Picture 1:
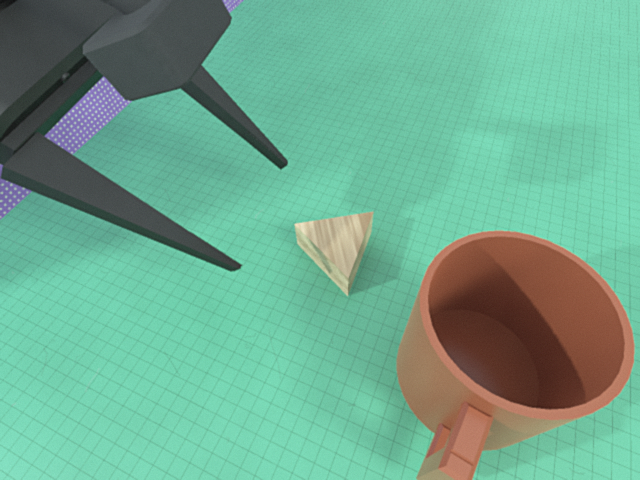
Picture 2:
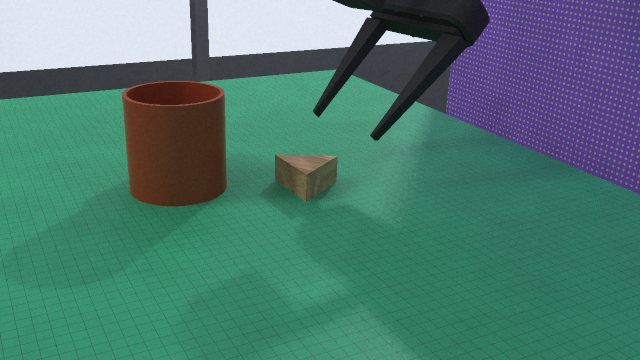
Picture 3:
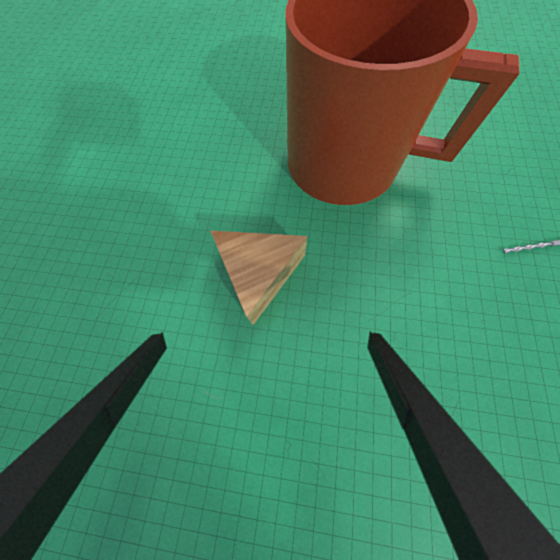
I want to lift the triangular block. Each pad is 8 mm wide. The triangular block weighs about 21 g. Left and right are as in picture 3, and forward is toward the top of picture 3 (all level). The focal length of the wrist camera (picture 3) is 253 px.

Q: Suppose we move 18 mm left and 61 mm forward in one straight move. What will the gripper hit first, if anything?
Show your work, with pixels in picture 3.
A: Path of the gripper's tip: (265, 339) to (230, 214)
Height above the table: 48 mm to 48 mm
Nothing is in the way.
Answer: Nothing

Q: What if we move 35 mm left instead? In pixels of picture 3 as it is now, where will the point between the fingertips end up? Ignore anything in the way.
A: (181, 340)

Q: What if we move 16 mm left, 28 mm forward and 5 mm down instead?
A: (234, 280)
